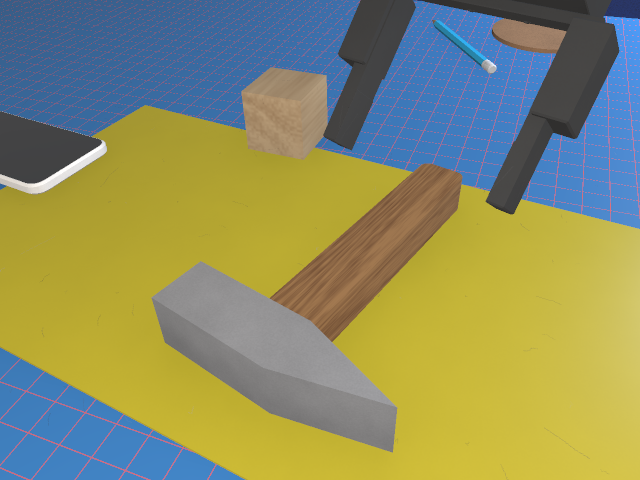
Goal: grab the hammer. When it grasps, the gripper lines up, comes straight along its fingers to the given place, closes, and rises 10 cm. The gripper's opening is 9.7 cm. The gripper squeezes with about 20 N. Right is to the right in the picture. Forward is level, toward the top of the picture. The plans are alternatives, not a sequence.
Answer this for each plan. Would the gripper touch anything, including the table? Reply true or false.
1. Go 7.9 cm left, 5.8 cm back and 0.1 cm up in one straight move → false
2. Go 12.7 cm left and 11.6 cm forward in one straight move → true
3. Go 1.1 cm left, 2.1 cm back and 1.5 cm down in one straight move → false
